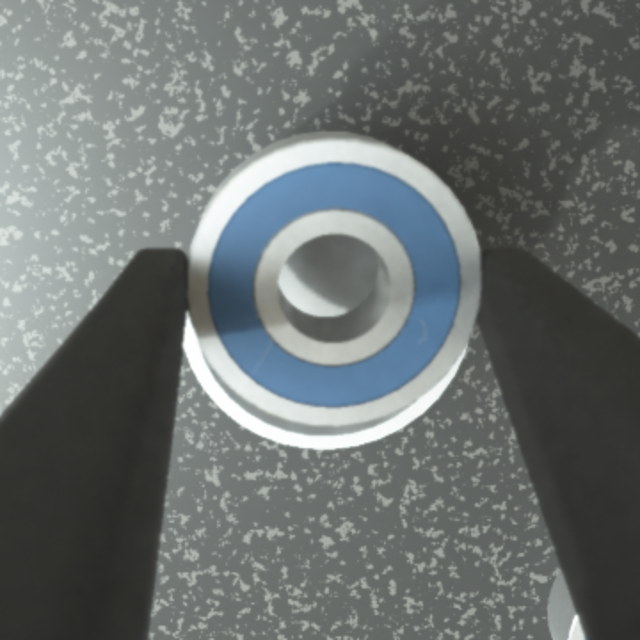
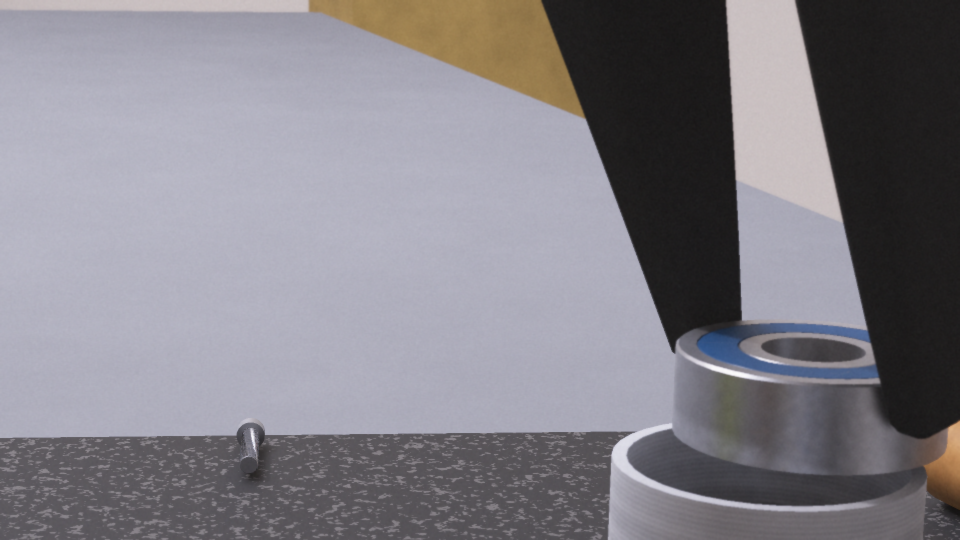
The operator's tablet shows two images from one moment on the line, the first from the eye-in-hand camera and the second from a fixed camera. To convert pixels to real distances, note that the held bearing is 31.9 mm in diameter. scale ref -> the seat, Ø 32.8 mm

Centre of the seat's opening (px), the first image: [326, 313]
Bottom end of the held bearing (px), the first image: [327, 267]
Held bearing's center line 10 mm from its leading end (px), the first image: [334, 288]
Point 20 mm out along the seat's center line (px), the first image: [341, 369]
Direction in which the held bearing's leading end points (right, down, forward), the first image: [0.00, -0.25, 0.97]
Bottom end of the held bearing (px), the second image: [807, 434]
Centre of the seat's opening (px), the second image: [767, 461]
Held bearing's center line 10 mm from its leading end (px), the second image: [813, 351]
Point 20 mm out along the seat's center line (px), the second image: [777, 292]
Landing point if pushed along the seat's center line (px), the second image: [806, 453]
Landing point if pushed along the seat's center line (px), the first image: [325, 263]
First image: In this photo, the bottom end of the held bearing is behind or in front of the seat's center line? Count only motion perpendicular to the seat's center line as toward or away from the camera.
In front
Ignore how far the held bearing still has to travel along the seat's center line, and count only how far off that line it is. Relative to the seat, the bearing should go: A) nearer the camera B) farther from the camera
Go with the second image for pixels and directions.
A
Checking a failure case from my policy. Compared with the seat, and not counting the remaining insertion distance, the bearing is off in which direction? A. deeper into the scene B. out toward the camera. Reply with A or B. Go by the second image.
A
